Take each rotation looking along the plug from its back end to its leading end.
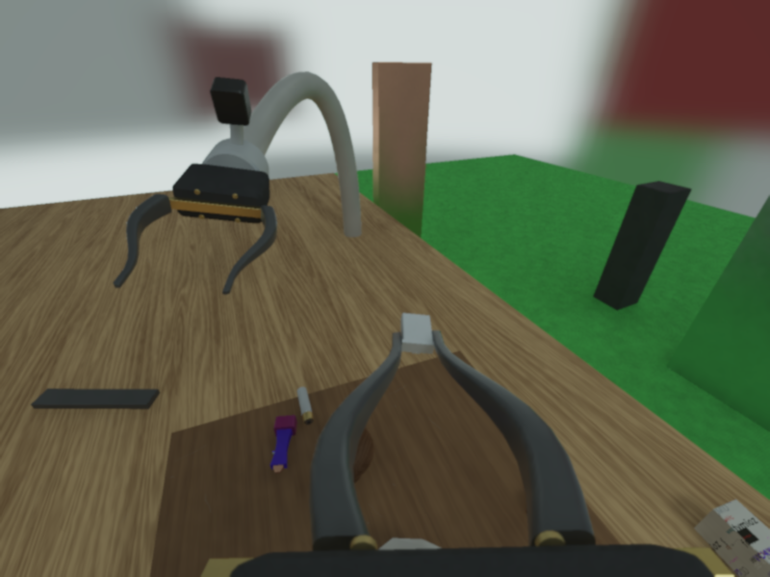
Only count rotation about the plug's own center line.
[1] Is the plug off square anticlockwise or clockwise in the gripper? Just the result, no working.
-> clockwise
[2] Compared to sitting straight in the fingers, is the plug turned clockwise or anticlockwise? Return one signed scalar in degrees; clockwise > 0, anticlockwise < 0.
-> 12
